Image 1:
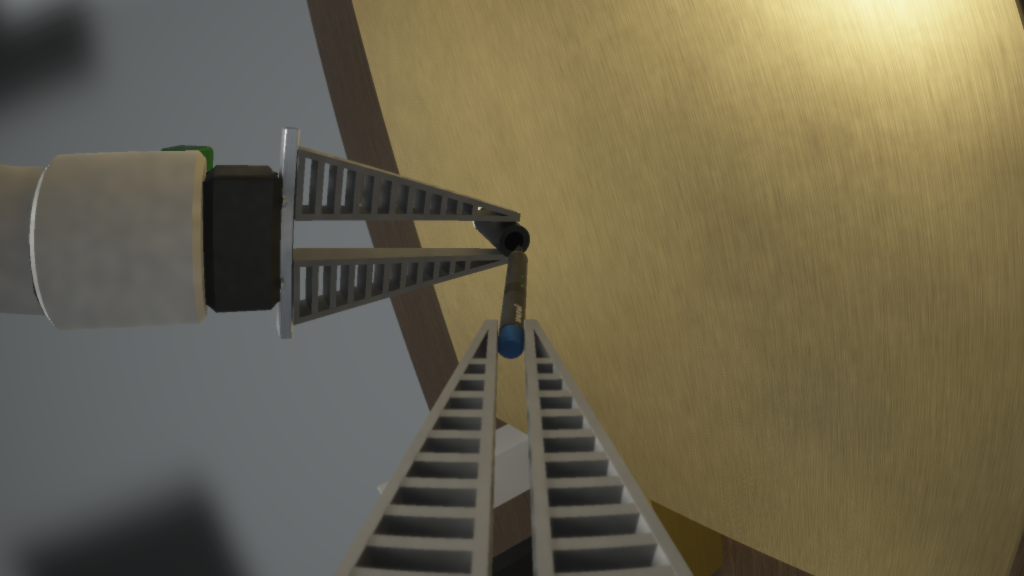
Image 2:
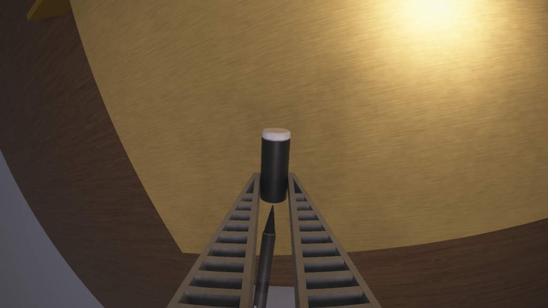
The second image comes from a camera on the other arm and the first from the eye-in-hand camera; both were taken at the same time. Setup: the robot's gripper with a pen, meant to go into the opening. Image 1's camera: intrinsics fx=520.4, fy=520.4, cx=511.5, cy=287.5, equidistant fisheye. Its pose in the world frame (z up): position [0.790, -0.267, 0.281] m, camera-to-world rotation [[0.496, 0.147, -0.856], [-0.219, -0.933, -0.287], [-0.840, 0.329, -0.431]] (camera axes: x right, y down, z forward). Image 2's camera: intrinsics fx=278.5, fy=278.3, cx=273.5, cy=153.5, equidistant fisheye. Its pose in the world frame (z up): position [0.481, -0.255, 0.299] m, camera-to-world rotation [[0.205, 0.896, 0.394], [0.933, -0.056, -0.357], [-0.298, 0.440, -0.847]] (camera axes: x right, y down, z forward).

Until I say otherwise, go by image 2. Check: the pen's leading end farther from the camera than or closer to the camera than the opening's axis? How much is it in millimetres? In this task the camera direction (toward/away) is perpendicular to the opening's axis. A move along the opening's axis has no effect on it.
Farther, 0.2 mm
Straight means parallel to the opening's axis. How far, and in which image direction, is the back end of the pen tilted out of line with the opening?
5° to the left
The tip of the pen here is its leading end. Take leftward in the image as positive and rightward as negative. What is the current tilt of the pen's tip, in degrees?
-5°
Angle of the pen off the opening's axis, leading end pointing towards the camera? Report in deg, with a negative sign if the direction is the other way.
-24
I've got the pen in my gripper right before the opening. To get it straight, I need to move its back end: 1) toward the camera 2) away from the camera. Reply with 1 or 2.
2
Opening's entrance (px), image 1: (514, 241)
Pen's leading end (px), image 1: (519, 245)
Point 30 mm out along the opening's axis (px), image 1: (540, 263)
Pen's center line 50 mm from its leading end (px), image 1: (515, 291)
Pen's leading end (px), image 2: (272, 205)
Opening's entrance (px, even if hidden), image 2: (273, 197)
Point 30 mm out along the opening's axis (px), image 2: (271, 237)
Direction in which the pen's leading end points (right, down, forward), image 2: [0.13, -0.99, 0.11]
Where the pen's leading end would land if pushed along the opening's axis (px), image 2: (273, 197)
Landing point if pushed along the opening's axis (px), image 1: (514, 241)
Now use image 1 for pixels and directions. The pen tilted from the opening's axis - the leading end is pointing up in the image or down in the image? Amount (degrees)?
Up, 1°
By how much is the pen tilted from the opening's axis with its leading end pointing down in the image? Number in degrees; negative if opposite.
-1
